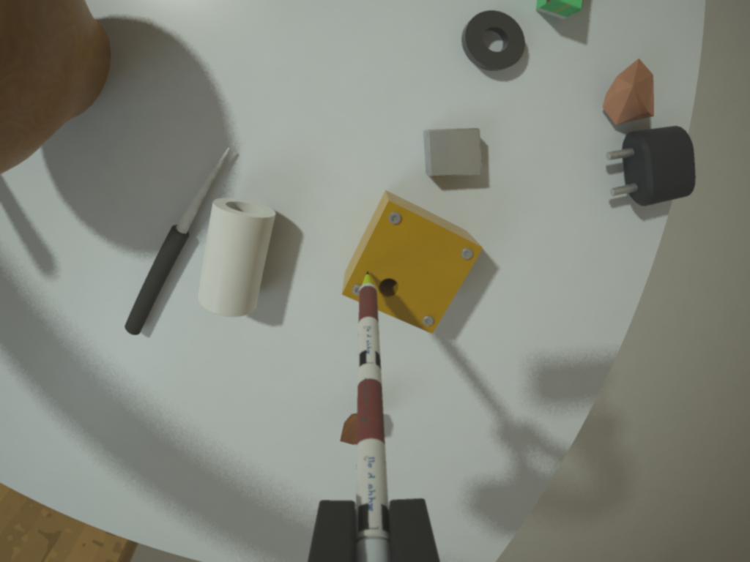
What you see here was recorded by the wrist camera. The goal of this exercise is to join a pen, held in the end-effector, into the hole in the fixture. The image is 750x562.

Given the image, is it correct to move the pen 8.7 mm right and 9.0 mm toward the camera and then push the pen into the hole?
No. That move goes the wrong way. Swing the pen's rear end 8 degrees toward the camera, pivoting on its leading end. Shift the pen 8.7 mm right and 9.0 mm away from the camera. Then slide it straight in.

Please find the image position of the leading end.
(367,272)

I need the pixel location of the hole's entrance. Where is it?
(388,287)

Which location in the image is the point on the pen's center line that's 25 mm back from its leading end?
(368,302)

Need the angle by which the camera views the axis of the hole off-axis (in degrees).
22 degrees

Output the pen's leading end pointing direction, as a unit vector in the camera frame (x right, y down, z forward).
[-0.02, -0.48, 0.88]

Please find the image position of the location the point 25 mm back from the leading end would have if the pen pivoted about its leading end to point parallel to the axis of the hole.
(368,294)

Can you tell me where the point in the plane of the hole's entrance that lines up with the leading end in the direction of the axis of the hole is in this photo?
(367,270)
